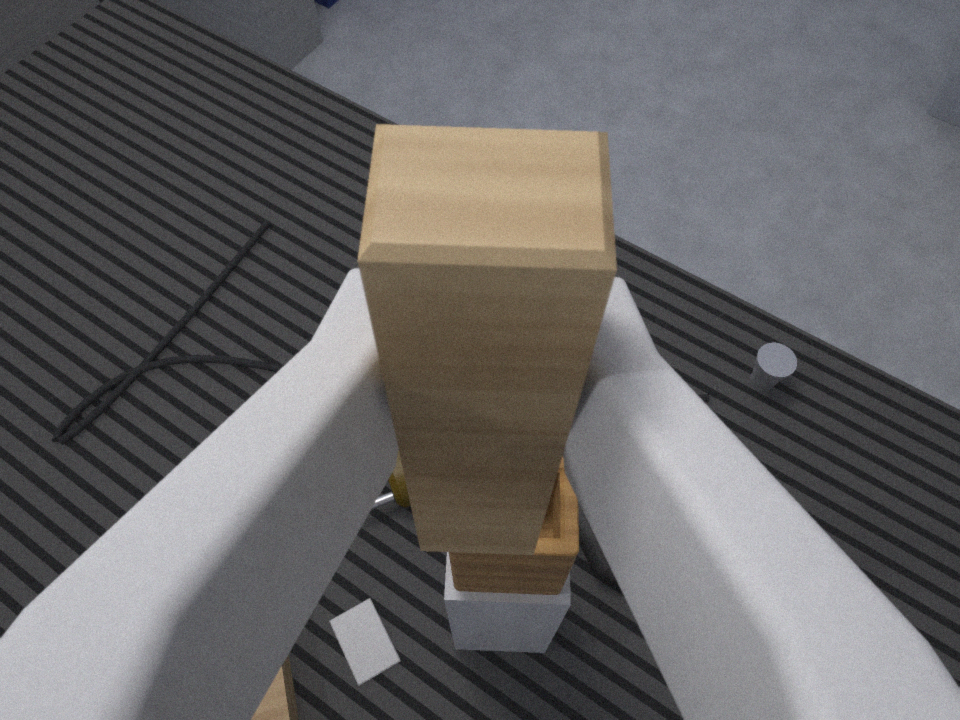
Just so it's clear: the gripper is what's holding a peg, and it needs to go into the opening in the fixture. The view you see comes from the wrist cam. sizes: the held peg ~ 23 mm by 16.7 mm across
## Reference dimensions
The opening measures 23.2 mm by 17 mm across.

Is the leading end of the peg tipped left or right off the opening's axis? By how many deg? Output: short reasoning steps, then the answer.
Leading end at (478, 514)
50 mm back along its center line: (481, 415)
If it were straight, that would be at (476, 417)
The difference has a component of 4.8 px right
At about 6.58 px/mm, that's 4.8 / 6.58 = 0.7 mm
Its rear end leans asin(0.7 / 50) = 1° that way, so its leading end points left
=> 1° left

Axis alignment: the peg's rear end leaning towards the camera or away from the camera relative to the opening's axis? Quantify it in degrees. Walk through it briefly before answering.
Leading end at (478, 514)
50 mm back along its center line: (481, 415)
If it were straight, that would be at (476, 417)
The difference has a component of 2.0 px away from the camera
At about 6.03 px/mm, that's 2.0 / 6.03 = 0.3 mm
Its rear end leans asin(0.3 / 50) = 0° that way
=> 0°

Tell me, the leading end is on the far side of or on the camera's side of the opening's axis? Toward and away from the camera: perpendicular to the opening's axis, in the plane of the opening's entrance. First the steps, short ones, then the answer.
Leading end at (478, 514), opening at (514, 501)
Gap along the axis ≈ 27.4 mm
Pushed straight in, it lands at (478, 548)
Its miss has a component of 48.6 px towards the camera
Scale that way ≈ 4.0 px/mm
Offset = 48.6 / 4.0 = 12.2 mm
=> Camera's side

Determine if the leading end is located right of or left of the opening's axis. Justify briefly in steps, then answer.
Leading end at (478, 514), opening at (514, 501)
Gap along the axis ≈ 27.4 mm
Pushed straight in, it lands at (478, 548)
Its miss has a component of 32.3 px left
Scale that way ≈ 4.08 px/mm
Offset = 32.3 / 4.08 = 7.9 mm
=> Left

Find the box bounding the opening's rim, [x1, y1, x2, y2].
[465, 468, 561, 537]

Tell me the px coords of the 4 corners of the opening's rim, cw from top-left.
(469, 468), (560, 471), (561, 537), (465, 533)

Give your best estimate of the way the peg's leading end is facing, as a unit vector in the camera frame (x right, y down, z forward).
[-0.01, 0.48, 0.88]

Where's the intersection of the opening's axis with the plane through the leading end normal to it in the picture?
(518, 462)
